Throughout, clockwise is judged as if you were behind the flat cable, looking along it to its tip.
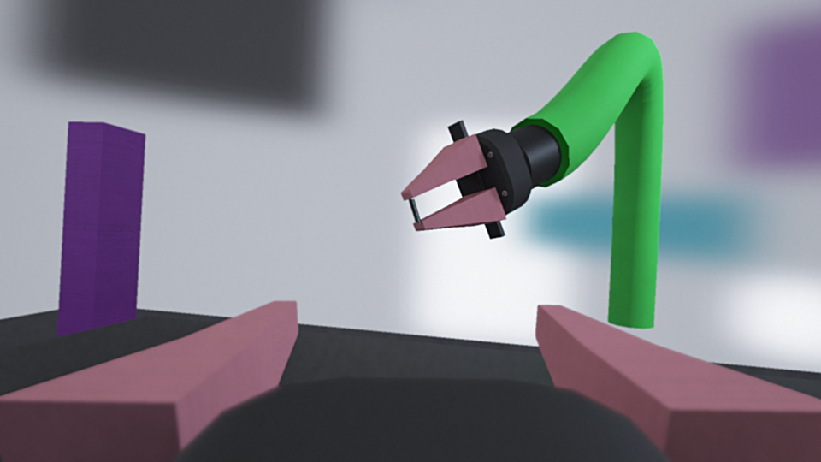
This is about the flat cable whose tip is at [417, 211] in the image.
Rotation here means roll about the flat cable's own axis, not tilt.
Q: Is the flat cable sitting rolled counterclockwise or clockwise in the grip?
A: Counterclockwise
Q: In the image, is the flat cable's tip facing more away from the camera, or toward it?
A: Toward
